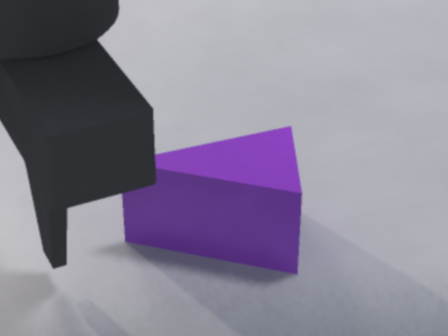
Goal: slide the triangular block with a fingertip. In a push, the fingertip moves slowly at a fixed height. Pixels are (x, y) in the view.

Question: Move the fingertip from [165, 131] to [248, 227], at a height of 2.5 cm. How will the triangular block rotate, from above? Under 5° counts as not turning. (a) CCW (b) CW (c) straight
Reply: a
